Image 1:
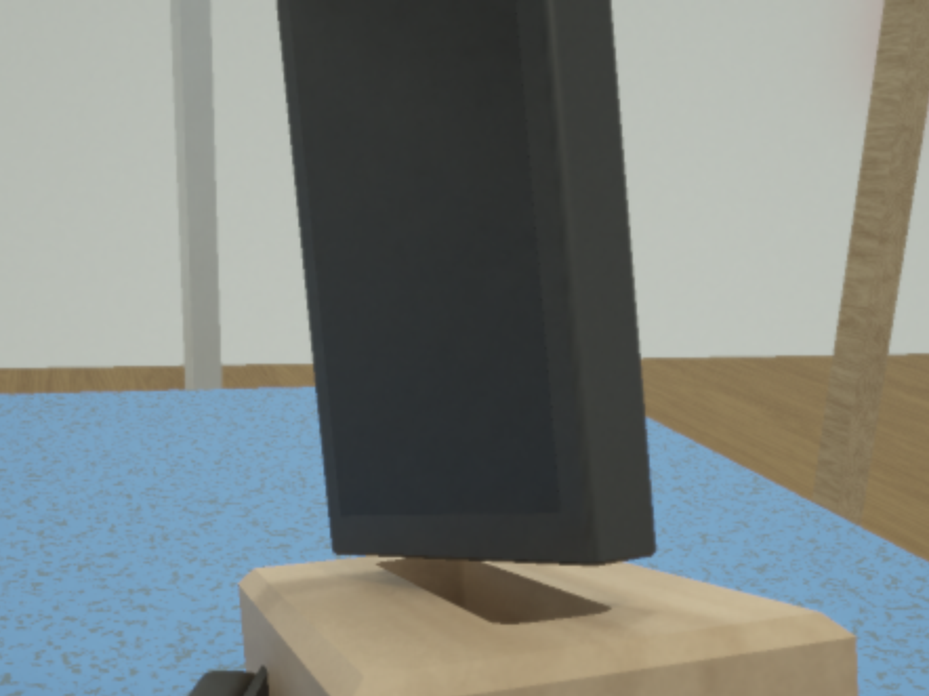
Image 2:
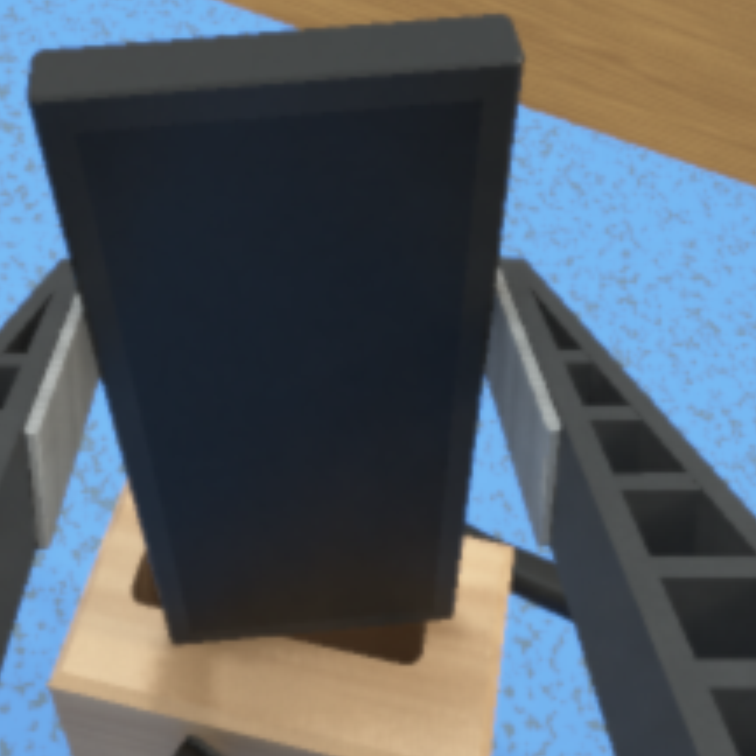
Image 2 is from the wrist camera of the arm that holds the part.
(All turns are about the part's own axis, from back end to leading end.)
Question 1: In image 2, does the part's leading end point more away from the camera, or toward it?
away
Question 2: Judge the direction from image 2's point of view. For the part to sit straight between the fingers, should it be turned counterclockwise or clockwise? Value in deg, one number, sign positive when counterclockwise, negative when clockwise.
-4
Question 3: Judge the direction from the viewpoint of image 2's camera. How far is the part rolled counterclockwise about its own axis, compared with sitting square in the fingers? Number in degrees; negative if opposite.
4
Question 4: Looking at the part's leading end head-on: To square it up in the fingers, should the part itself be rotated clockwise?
no
